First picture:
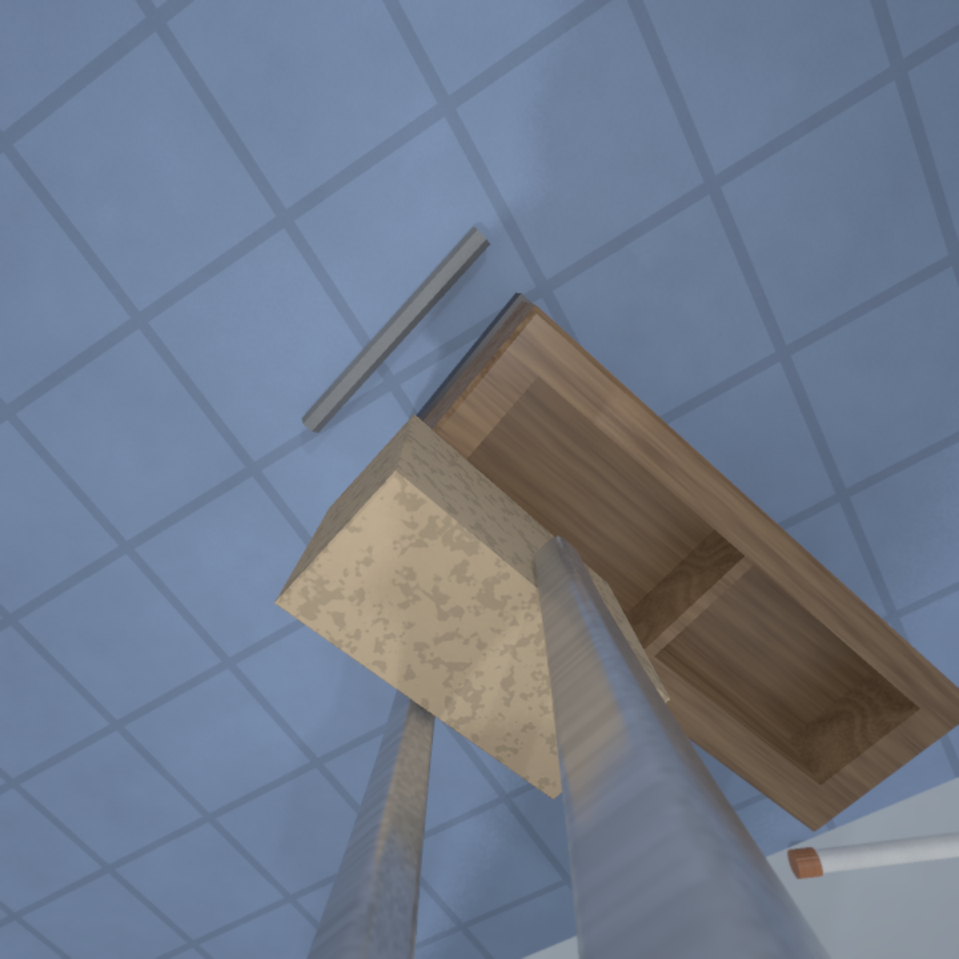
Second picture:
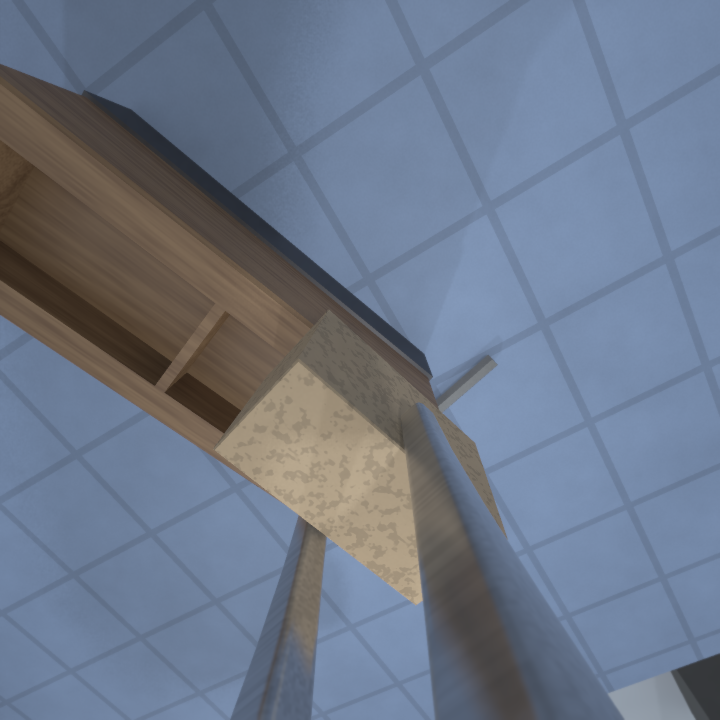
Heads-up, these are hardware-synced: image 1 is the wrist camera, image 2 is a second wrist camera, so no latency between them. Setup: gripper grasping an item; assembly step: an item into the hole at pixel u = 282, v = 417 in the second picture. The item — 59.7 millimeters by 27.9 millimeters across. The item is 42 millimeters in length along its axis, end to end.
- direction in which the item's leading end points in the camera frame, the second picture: [0.05, -0.35, 0.94]
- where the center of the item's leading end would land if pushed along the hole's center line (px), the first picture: (474, 541)
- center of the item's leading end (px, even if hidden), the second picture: (372, 409)
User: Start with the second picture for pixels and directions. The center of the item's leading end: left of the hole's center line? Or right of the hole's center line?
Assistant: right
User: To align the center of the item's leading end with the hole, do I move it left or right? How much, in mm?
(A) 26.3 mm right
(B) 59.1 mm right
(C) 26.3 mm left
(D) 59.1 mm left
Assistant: C
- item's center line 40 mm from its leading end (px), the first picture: (483, 649)
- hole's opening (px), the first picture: (596, 524)
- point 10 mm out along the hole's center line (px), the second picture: (276, 432)
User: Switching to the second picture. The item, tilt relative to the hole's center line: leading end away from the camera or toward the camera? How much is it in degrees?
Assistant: toward, 1.0°
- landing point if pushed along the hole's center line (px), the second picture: (372, 405)
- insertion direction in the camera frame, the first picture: [-0.01, -0.32, 0.95]
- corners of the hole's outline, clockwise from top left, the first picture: (538, 375), (745, 556), (644, 649), (439, 490)
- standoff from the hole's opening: 3.0 mm
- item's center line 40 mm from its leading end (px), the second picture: (363, 492)
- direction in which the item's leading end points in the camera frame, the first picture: [-0.06, -0.32, 0.95]
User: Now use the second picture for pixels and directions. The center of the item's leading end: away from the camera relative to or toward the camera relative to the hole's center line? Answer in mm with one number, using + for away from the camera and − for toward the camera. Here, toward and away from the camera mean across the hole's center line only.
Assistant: -10.1
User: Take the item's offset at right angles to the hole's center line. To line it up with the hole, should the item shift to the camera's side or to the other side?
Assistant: the other side
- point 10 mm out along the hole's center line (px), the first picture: (604, 542)
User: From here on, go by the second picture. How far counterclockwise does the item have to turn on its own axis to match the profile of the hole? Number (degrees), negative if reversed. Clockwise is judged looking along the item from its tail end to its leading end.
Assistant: 3.0
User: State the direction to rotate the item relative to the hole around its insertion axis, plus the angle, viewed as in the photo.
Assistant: counterclockwise, 3.0°
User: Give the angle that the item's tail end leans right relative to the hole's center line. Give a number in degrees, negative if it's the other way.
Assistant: -2.8
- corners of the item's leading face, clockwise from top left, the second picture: (329, 311), (473, 442), (409, 494), (269, 375)
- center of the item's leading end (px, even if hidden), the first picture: (474, 546)
